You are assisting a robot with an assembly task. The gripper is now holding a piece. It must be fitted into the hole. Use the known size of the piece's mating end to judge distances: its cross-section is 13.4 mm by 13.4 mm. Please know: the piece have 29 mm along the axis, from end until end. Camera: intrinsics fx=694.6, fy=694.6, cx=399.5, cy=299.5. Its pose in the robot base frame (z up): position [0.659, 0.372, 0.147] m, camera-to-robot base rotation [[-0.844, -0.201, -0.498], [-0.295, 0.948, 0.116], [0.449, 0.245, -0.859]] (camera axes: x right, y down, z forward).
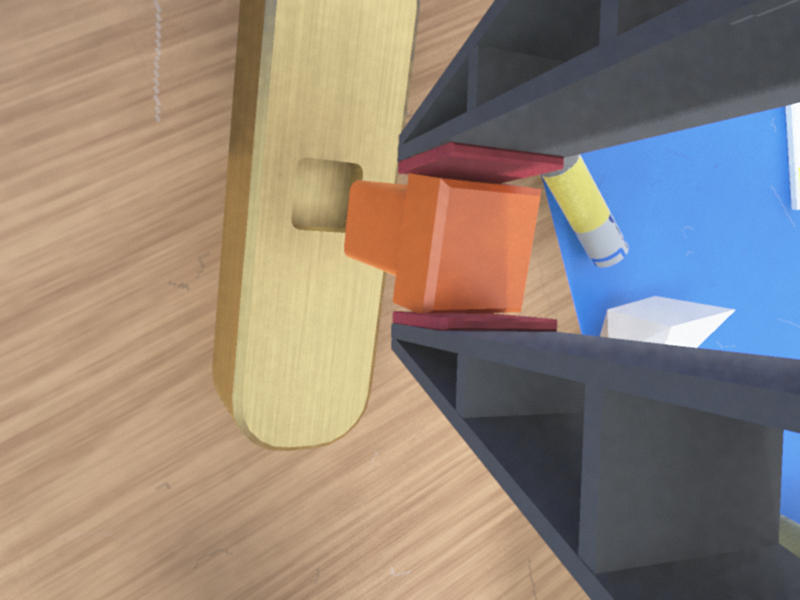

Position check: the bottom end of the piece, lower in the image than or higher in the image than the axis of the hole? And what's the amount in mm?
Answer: Lower, 1.3 mm
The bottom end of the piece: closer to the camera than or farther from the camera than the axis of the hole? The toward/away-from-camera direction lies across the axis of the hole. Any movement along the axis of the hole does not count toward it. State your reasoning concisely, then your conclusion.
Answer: Tip at (378, 220), hole at (327, 196)
Gap along the axis ≈ 16.8 mm
Pushed straight in, it lands at (342, 208)
Its miss has a component of 17.9 px farther from the camera
Scale that way ≈ 4.77 px/mm
Offset = 17.9 / 4.77 = 3.8 mm
Answer: Farther
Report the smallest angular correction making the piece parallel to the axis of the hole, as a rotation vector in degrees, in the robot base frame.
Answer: [-2, 7, 0]
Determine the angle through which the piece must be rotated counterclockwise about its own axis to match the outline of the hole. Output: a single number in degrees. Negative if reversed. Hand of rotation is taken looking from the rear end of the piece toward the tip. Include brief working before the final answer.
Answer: Across its tip, its midline runs from (374, 258) to (383, 182)
Matched to the hole, that would run from (374, 258) to (383, 182)
So it's rolled about 0°
Answer: 0
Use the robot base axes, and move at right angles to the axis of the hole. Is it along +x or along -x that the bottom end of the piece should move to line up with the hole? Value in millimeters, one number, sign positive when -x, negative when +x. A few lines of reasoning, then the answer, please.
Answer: Move down in the image ≈ -1.3 mm, along [0.03, 1.00, 0.00]
Move farther from the camera ≈ -3.8 mm, along [-1.00, 0.03, 0.00]
x: -1.3 × 0.03 + -3.8 × -1.0 = 3.8 mm
Answer: -3.8
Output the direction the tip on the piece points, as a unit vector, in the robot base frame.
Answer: [0.12, 0.03, -0.99]
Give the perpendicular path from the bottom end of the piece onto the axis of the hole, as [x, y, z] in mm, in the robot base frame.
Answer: [3.7, -1.4, 0.0]
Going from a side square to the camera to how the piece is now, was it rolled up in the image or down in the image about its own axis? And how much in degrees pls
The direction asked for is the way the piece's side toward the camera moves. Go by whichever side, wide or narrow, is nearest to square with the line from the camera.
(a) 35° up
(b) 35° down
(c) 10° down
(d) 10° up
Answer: c
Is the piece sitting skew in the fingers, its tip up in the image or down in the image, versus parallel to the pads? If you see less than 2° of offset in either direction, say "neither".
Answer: Up
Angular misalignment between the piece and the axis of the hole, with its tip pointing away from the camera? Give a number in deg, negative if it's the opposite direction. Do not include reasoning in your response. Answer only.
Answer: -7
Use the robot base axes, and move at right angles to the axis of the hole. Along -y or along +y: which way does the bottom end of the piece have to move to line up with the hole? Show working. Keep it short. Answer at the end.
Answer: Move down in the image ≈ -1.3 mm, along [0.03, 1.00, 0.00]
Move farther from the camera ≈ -3.8 mm, along [-1.00, 0.03, 0.00]
y: -1.3 × 1.0 + -3.8 × 0.03 = -1.4 mm
Answer: -y
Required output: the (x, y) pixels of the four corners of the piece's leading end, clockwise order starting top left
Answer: (350, 179), (414, 185), (405, 259), (341, 257)
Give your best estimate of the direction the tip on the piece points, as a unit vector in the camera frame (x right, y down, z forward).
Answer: [-0.55, -0.24, 0.80]
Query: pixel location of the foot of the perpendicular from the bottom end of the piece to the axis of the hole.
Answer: (362, 207)
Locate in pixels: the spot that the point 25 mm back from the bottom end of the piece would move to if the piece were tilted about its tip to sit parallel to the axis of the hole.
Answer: (451, 246)
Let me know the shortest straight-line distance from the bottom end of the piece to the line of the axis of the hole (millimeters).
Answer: 4.0 mm
